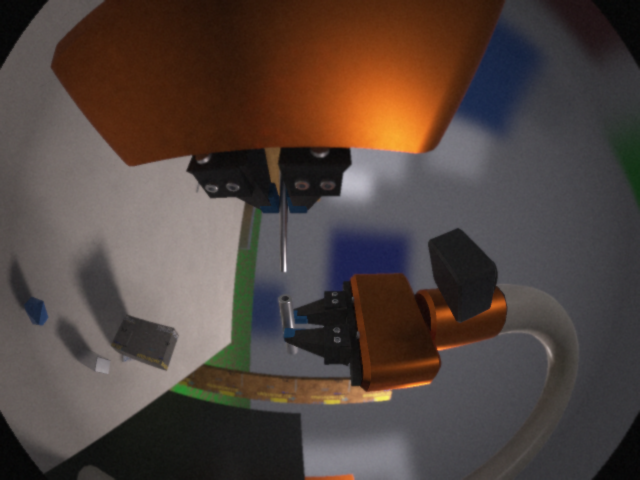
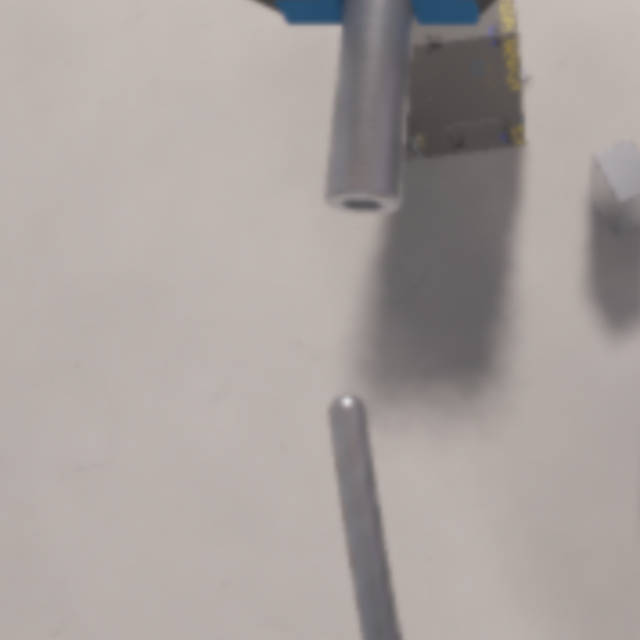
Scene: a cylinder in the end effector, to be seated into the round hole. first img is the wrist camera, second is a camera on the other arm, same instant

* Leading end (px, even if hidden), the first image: [283, 271]
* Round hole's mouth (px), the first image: [285, 298]
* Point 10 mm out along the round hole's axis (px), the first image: [283, 287]
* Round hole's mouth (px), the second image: [362, 204]
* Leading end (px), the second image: [344, 393]
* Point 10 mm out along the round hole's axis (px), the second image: [357, 287]
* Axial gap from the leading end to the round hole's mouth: 22.4 mm
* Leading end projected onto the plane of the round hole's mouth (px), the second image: [356, 202]
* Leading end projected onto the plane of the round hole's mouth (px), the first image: [286, 297]

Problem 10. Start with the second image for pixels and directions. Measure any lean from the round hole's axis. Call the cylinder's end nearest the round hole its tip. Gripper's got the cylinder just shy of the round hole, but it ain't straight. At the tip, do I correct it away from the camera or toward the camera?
Toward

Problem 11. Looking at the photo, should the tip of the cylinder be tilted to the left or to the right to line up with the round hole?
To the right.

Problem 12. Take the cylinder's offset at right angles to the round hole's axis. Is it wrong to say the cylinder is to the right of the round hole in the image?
Yes

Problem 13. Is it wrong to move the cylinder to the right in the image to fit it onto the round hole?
No

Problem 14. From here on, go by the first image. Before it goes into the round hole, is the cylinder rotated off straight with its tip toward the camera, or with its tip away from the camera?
It's rotated with its tip away from the camera.

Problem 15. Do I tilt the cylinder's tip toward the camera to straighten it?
Yes.
